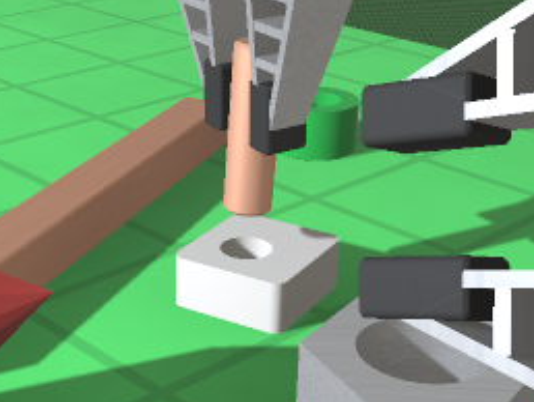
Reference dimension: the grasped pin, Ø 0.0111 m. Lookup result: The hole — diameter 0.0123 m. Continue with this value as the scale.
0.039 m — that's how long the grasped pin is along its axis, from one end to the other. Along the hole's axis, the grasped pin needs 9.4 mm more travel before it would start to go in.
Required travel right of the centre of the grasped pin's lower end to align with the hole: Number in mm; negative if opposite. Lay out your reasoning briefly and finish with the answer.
Tip at (247, 209), hole at (246, 247)
Gap along the axis ≈ 9.4 mm
Pushed straight in, it lands at (246, 246)
Its miss has a component of 0.0 px right
Scale that way ≈ 4.29 px/mm
Offset = 0.0 / 4.29 = 0.0 mm
=> 0.0

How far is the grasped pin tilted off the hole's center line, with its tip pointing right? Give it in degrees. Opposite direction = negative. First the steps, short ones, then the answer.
Tip at (247, 209)
10 mm back along its center line: (250, 167)
If it were straight, that would be at (248, 168)
The difference has a component of 2.0 px right
At about 4.43 px/mm, that's 2.0 / 4.43 = 0.5 mm
Its back end leans asin(0.5 / 10) = 3° that way, so its tip points left
=> -3

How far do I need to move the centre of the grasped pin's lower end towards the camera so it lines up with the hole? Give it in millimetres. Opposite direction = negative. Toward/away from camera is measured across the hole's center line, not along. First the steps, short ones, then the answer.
Tip at (247, 209), hole at (246, 247)
Gap along the axis ≈ 9.4 mm
Pushed straight in, it lands at (246, 246)
Its miss has a component of 1.6 px farther from the camera
Scale that way ≈ 1.78 px/mm
Offset = 1.6 / 1.78 = 0.9 mm
=> 0.9

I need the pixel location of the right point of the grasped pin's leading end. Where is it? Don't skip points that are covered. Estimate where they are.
(267, 210)

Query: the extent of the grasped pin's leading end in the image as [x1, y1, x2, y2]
[227, 201, 267, 216]

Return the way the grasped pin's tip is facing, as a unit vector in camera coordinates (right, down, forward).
[-0.05, 0.90, 0.43]

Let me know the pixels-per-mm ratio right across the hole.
4.3

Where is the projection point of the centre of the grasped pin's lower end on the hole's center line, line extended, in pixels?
(247, 210)
